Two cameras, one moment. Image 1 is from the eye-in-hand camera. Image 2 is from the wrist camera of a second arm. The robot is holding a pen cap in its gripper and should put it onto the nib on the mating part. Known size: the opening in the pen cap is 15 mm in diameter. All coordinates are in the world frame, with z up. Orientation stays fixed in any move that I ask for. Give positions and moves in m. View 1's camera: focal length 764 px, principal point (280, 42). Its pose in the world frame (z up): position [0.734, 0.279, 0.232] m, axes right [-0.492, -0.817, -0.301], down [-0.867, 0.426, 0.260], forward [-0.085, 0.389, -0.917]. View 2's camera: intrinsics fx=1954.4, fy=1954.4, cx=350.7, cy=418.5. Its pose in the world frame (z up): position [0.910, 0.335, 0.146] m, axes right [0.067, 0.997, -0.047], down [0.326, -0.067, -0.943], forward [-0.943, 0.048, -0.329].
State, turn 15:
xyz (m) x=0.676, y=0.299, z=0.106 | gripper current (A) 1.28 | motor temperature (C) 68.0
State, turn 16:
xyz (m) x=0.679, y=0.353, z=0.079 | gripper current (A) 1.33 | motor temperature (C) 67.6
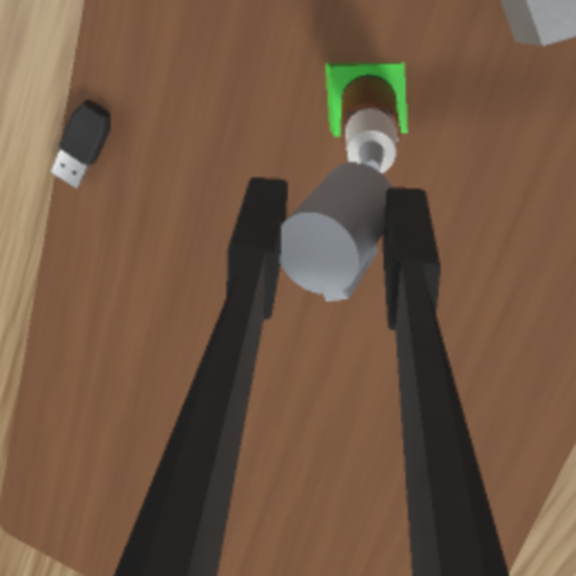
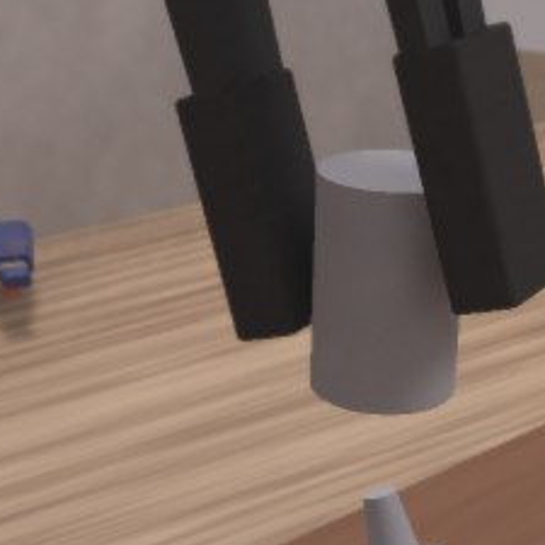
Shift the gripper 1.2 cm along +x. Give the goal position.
x=0.691, y=0.353, z=0.079
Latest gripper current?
1.33 A
